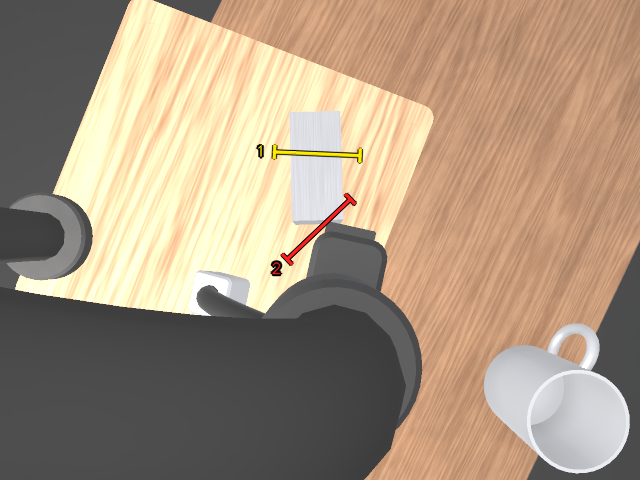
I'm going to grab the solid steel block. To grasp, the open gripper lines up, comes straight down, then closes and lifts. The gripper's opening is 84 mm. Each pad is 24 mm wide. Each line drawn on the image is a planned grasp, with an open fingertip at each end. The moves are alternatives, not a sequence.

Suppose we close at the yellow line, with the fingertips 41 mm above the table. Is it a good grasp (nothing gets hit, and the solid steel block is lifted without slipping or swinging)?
No

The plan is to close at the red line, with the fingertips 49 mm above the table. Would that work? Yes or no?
No
